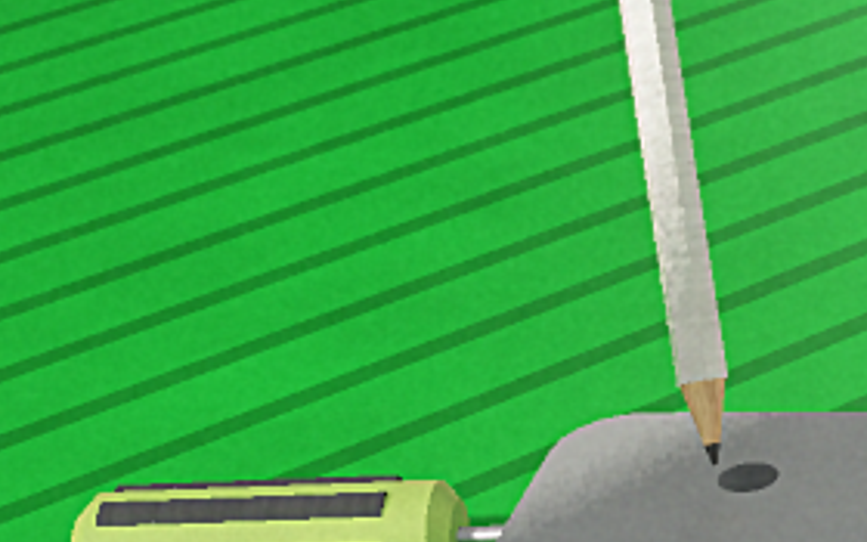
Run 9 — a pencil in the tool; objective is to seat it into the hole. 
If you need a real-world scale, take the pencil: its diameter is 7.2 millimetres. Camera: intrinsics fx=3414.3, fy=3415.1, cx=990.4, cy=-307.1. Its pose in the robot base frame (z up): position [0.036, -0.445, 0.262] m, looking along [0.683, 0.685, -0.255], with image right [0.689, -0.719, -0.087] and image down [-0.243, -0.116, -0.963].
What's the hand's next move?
Tilt the pencil's top 2 degrees to the right and 31 degrees toward the viewer, pivoting on its lower end. Shift the pencil 4 mm to the right. Then guide it straight in.
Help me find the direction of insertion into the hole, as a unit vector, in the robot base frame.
[0.00, 0.00, -1.00]
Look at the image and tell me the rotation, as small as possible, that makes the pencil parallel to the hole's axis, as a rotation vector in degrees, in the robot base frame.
[26, -18, 0]
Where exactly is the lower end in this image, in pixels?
(715, 464)
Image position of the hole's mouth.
(748, 477)
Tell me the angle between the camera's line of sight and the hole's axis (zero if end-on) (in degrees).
63 degrees
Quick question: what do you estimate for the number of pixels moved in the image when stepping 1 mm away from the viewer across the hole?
3.5
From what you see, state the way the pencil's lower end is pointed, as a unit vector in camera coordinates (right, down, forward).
[0.17, 0.95, -0.27]
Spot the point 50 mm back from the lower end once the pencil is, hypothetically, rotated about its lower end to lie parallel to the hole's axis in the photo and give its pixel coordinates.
(673, 116)
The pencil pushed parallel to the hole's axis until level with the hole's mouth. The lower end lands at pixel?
(716, 480)
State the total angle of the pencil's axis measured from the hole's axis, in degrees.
31 degrees
